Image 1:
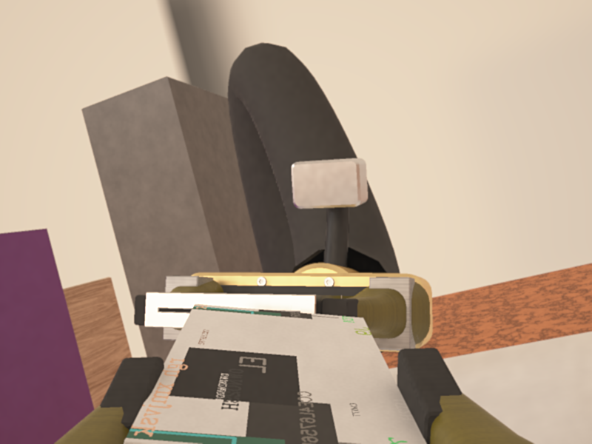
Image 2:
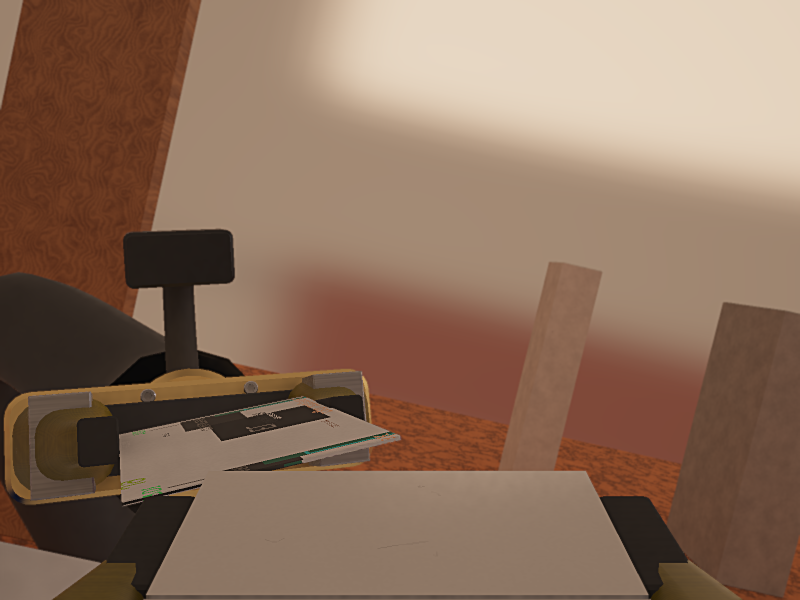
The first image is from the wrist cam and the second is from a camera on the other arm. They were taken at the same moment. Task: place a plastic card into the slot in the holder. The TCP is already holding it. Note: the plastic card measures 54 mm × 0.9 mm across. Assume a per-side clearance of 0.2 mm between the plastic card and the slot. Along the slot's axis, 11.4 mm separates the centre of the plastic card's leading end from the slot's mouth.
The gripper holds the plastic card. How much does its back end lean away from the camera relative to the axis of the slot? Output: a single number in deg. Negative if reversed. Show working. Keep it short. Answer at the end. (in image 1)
Tip at (279, 312)
50 mm back along its center line: (280, 373)
If it were straight, that would be at (207, 316)
The difference has a component of 63.0 px toward the camera
At about 3.9 px/mm, that's 63.0 / 3.9 = 16.2 mm
Its back end leans asin(16.2 / 50) = 19° that way, so its tip points away from the camera
So: -19

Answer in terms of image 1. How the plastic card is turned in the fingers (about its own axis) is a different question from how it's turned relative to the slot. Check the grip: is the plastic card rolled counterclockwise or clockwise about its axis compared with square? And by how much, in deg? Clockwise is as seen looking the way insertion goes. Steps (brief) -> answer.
Across its tip, its midline runs from (199, 305) to (358, 318)
Square in the fingers, that would run from (199, 314) to (359, 309)
So it's rolled about 7° clockwise
So: Clockwise, 7 deg

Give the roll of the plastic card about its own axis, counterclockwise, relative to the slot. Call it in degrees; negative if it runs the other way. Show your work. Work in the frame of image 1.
Across its tip, its midline runs from (199, 305) to (358, 318)
Matched to the slot, that would run from (199, 314) to (359, 309)
So it's rolled about 7° clockwise
So: -7

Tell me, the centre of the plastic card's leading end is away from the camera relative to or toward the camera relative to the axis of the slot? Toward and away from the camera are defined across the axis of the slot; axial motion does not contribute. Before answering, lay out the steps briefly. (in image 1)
Image 1: tip at (279, 312), slot at (225, 311)
Image 2: tip at (270, 469), slot at (397, 502)
Let g be the gap along the axis, d the offset away from image 1's camera, and s the offset downward in image 1
s ≈ 1.0 mm
In image 1 it looks -17.0 mm out along the axis: 0.43 g + 0.9 d - 0.01 s = -17.0
In image 2 it looks 6.2 mm out along the axis: 0.49 g - 0.06 d - 0.87 s = 6.2
Solving: g = 11.4 mm, d = -24.3 mm
So: Toward

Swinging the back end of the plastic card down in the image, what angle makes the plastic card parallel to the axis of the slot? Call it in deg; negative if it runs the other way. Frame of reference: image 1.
-16

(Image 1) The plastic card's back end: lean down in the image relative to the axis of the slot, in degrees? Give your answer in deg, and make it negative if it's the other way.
16

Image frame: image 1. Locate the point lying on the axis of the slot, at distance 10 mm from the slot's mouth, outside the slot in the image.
(212, 312)

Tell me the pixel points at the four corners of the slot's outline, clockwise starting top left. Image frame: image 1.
(160, 308), (296, 311), (296, 315), (160, 311)

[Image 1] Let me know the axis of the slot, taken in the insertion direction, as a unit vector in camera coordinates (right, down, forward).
[0.32, 0.13, 0.94]

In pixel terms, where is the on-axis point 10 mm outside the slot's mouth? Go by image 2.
(397, 475)

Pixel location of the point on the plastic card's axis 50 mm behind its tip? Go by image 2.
(232, 432)

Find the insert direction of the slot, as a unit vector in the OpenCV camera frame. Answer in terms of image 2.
[0.00, 0.25, -0.97]

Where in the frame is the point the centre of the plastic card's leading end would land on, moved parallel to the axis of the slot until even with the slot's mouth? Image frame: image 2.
(259, 498)

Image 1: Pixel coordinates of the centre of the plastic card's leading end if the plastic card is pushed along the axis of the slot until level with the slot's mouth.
(291, 311)
